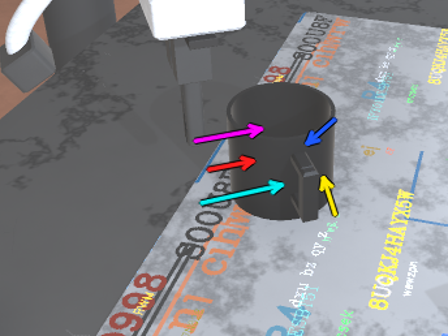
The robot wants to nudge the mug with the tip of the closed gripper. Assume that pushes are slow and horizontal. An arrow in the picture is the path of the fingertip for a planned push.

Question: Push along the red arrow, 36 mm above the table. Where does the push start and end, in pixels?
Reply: From (209, 169) to (252, 161)

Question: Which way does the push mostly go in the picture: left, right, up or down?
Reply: right

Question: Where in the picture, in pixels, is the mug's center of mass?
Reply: (283, 160)

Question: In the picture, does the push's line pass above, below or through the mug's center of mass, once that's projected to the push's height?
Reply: Through it

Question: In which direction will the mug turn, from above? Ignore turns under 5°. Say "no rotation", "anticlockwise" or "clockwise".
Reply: no rotation
